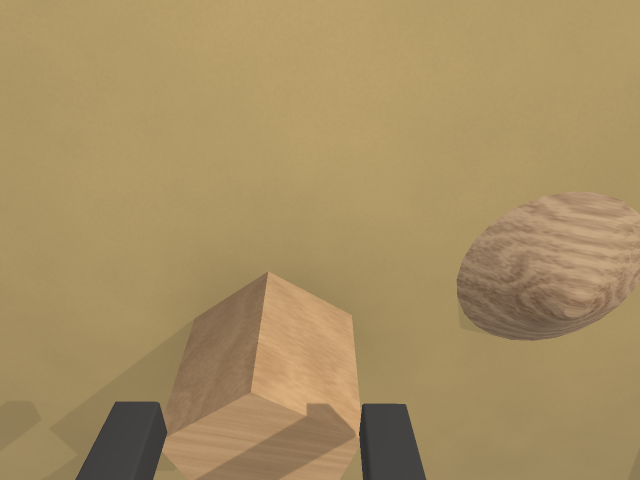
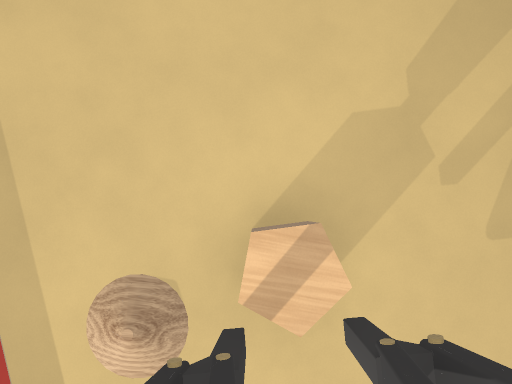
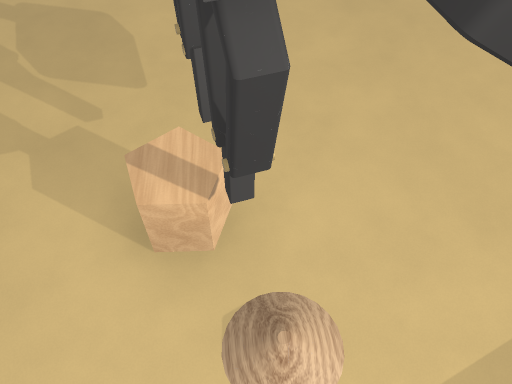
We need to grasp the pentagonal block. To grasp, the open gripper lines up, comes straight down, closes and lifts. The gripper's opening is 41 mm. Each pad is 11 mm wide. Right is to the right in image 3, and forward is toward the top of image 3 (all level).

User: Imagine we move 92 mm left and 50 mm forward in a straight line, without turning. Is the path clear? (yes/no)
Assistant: yes
